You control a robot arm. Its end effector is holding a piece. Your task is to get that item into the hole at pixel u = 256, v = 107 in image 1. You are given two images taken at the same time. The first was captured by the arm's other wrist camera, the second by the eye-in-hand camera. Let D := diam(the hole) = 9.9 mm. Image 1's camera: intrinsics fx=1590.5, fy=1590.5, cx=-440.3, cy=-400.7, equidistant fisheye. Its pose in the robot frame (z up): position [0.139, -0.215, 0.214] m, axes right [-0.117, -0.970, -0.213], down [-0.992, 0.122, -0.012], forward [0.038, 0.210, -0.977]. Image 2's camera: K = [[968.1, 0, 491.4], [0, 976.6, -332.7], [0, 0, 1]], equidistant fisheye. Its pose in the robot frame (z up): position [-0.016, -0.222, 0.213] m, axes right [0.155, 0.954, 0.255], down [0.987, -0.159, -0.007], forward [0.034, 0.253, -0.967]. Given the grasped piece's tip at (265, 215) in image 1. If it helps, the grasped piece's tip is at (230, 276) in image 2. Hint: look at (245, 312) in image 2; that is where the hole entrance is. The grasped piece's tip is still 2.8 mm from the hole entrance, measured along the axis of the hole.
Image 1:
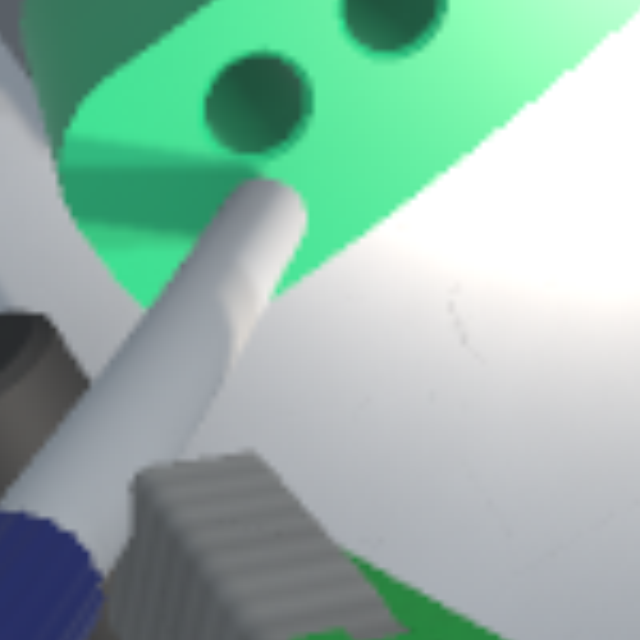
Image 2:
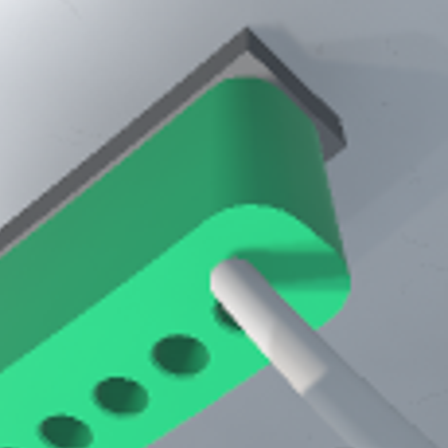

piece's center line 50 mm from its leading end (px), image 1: (110, 457)
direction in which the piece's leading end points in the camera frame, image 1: [0.59, 0.02, 0.81]
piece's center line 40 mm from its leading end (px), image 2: (357, 412)
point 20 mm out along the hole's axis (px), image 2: (251, 384)
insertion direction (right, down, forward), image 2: [-0.26, 0.01, 0.97]
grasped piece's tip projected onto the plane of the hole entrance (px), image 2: (230, 267)
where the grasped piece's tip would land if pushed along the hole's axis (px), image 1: (259, 205)

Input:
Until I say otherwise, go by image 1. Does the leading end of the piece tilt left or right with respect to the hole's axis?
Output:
right

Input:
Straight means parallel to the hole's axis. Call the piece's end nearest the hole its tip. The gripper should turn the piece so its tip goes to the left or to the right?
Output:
So the tip goes to the left.

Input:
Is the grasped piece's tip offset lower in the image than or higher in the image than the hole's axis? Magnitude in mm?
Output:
lower, 10 mm

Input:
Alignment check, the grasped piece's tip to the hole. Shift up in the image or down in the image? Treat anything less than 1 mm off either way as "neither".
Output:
up
